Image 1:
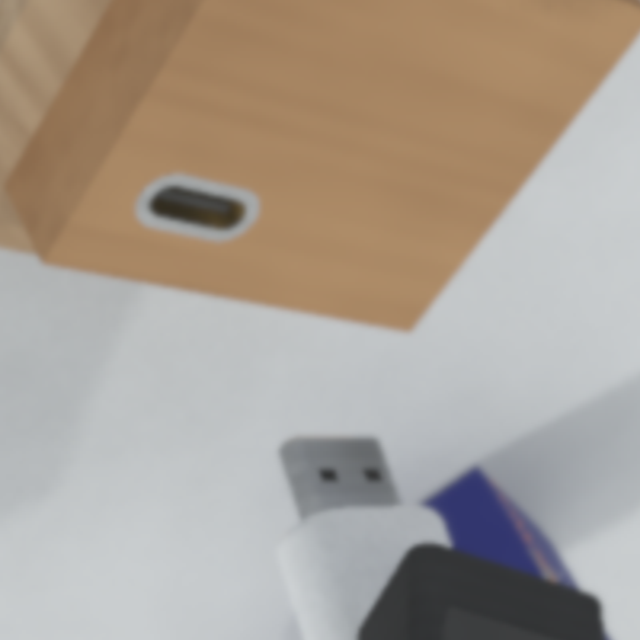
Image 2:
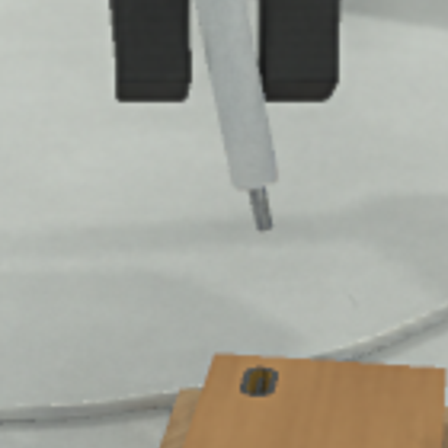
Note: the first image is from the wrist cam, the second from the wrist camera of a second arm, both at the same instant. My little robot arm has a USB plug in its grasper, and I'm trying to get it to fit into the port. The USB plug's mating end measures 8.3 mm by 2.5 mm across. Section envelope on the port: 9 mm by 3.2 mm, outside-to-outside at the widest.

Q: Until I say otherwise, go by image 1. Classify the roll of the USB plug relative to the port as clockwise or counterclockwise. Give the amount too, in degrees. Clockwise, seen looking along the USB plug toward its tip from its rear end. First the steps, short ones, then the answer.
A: Across its tip, its midline runs from (279, 444) to (376, 443)
Matched to the port, that would run from (285, 438) to (371, 449)
So it's rolled about 11° counterclockwise
Final answer: Counterclockwise, 11 deg

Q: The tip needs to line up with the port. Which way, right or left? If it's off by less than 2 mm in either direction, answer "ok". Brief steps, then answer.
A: Tip at (328, 443), port at (198, 208)
Gap along the axis ≈ 25.2 mm
Pushed straight in, it lands at (196, 208)
Its miss has a component of 1.2 px left
Scale that way ≈ 12.91 px/mm
Offset = 1.2 / 12.91 = 0.1 mm
Final answer: ok

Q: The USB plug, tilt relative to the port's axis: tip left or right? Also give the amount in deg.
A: Right, 9 deg

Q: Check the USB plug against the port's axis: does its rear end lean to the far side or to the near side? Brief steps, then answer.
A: If it were straight, the USB plug would be seen about 56° from end-on
It's seen about 64° from end-on
Its rear end leans 64 - 56 = 8° to the far side, so its tip points to the near side
Final answer: Far side
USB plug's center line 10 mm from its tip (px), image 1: (370, 567)
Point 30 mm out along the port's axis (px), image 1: (358, 494)
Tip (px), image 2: (263, 222)
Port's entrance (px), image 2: (259, 381)
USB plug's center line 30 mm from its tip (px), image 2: (224, 22)
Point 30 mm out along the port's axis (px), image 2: (264, 191)
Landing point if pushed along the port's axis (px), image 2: (259, 381)

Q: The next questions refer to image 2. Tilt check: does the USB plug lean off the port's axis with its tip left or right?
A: Right
